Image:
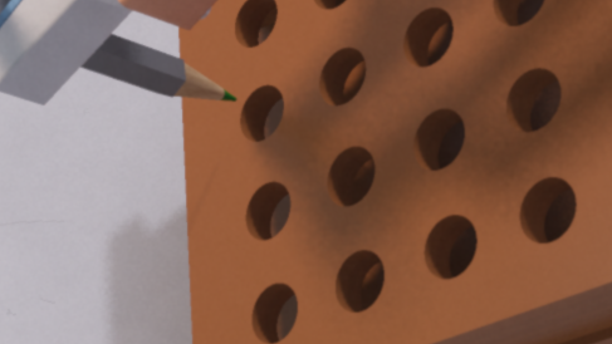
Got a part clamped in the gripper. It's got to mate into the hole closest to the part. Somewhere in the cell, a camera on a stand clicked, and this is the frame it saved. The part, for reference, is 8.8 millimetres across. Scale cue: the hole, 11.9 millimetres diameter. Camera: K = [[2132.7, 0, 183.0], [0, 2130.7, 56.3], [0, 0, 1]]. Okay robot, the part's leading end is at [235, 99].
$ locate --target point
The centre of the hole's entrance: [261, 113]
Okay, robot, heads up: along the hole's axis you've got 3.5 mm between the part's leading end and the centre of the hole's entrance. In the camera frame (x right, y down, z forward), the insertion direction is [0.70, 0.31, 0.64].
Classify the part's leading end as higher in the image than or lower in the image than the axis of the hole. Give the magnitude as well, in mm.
0.5 mm higher
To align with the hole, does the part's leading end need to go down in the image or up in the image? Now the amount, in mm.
0.5 mm down
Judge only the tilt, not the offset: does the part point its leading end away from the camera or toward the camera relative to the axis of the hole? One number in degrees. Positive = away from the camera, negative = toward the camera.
4
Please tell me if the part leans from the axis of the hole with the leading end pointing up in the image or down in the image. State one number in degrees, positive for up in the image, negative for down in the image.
3
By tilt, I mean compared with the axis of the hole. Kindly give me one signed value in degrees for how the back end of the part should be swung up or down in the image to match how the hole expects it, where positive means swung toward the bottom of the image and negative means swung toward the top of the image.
-3°
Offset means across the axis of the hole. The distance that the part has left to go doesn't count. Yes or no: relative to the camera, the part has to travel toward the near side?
Yes
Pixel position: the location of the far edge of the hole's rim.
[243, 105]
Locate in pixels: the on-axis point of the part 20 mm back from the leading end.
[167, 75]
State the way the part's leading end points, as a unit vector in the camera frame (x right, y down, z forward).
[0.67, 0.24, 0.70]
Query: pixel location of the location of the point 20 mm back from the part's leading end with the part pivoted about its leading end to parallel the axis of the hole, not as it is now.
[164, 69]
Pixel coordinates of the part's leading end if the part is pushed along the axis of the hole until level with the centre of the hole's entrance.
[247, 104]
